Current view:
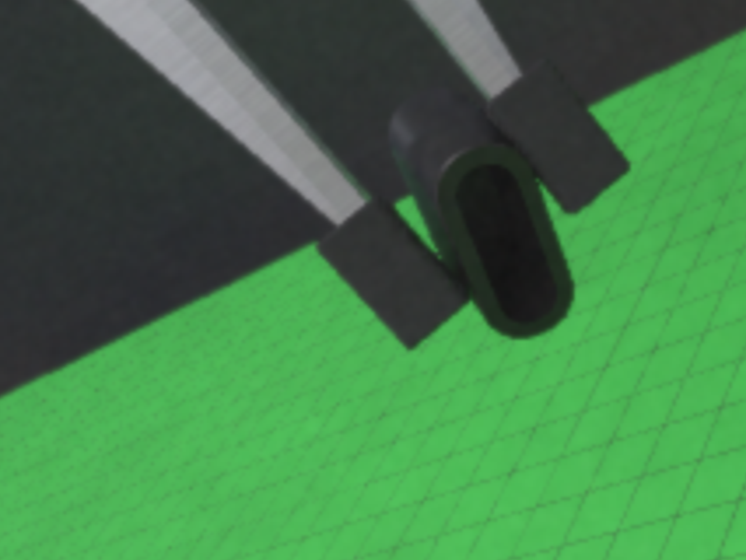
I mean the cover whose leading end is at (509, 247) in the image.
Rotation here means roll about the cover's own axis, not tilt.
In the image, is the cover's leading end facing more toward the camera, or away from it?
Toward
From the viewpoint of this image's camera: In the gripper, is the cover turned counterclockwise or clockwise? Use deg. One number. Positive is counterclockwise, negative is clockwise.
-18
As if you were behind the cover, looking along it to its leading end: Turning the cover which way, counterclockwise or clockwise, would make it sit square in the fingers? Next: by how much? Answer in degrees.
Clockwise, 18°
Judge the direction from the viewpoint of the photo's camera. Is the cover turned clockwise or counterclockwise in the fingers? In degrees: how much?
Clockwise, 18°
